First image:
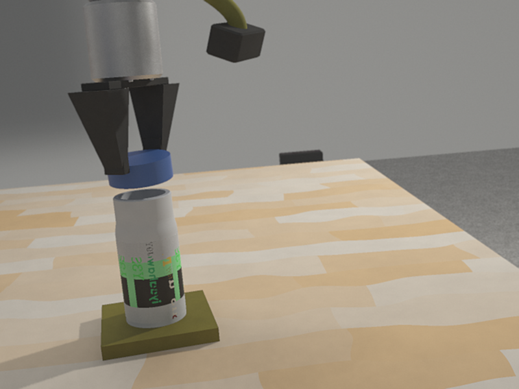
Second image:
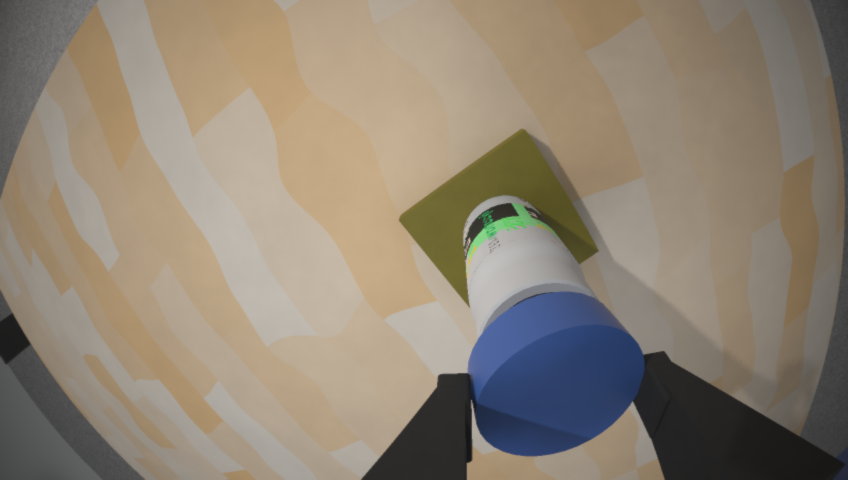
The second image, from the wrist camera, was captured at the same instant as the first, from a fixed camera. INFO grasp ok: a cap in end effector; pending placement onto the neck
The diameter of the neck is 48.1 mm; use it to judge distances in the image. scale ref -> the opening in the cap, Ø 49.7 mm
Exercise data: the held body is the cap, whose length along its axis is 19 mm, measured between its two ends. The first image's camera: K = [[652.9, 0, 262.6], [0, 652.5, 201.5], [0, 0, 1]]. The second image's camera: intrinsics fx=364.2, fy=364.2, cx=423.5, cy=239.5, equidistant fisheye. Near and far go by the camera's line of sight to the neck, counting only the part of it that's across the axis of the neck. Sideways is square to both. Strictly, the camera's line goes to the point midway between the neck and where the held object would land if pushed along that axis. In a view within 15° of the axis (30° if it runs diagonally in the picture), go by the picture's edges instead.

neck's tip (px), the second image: (544, 340)
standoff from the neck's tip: 12.0 mm
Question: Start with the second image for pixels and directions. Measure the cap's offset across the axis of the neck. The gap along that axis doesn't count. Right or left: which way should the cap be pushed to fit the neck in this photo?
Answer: It should be pushed to the right.
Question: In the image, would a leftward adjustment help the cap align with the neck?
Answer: No
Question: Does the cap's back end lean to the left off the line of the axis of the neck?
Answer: no
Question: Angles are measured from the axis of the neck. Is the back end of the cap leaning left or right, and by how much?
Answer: Right, 5°
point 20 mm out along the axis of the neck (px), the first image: (139, 170)
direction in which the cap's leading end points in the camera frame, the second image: [-0.02, -0.34, 0.94]
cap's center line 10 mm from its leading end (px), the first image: (139, 167)
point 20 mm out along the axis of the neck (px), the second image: (557, 376)
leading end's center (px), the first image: (141, 179)
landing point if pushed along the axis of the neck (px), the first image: (143, 193)
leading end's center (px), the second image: (546, 361)
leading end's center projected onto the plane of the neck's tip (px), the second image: (539, 340)
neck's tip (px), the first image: (142, 194)
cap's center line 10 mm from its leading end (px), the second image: (555, 381)
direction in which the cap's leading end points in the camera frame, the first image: [0.09, 0.95, 0.31]
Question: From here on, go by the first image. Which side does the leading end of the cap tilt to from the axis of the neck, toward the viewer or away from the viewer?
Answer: away
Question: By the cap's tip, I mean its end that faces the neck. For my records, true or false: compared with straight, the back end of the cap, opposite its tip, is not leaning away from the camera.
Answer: True
